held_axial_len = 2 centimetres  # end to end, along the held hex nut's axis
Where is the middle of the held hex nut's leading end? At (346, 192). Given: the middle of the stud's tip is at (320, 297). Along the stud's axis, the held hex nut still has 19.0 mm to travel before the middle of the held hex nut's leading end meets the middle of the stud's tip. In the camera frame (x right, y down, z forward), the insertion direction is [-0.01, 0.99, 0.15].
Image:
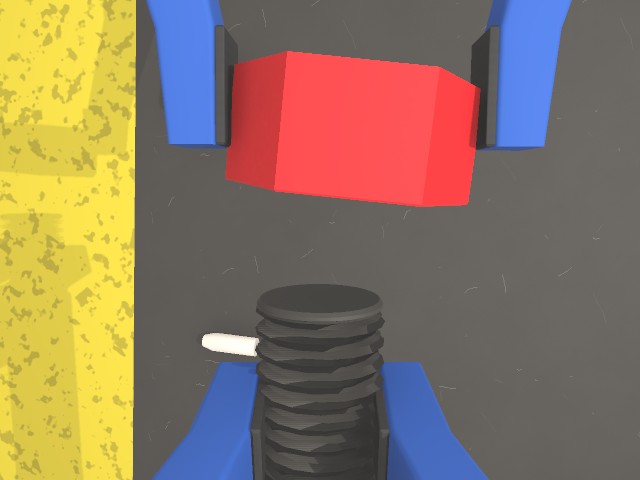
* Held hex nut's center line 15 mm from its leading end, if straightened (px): (347, 108)
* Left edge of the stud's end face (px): (260, 296)
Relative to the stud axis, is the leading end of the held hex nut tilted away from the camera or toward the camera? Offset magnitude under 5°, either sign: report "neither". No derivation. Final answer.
neither
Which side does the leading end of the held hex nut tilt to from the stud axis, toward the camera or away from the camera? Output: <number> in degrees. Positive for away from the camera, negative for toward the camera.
-1
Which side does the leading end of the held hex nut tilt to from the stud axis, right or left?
Left
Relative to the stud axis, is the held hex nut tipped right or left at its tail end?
Right
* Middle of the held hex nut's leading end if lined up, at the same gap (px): (320, 192)
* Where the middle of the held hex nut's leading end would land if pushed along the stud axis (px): (344, 293)
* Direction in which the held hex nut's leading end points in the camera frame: [-0.10, 0.99, 0.14]
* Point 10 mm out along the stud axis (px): (320, 242)
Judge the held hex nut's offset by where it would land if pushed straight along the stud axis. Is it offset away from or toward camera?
Away
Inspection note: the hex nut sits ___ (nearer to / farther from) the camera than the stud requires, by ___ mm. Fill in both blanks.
Farther from, 3 mm
